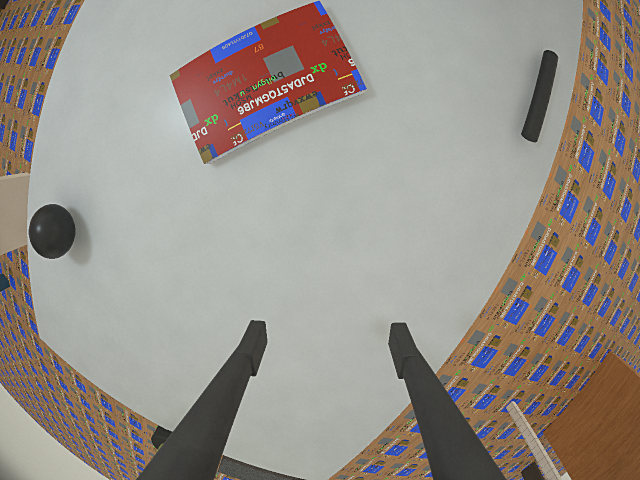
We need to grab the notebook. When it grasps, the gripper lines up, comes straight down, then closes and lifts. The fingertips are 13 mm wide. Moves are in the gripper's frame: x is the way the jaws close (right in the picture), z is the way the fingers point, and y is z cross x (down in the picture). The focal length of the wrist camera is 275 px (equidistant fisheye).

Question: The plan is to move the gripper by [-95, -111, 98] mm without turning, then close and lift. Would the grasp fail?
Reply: Yes.

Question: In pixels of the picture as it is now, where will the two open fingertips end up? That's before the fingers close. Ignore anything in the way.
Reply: [185, 149] and [258, 143]
